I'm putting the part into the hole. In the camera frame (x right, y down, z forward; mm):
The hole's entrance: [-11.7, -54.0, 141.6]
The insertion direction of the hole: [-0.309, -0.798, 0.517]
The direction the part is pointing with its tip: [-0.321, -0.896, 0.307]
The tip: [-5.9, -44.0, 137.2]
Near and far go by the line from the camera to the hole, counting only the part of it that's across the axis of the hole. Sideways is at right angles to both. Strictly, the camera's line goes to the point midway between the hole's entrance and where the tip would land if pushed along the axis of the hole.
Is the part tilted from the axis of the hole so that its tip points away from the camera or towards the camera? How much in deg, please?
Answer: 13 degrees towards
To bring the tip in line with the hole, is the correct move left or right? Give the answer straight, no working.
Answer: Left
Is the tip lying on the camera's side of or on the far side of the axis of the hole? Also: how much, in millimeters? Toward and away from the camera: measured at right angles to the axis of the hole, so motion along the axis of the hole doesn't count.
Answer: 2 mm to the far side
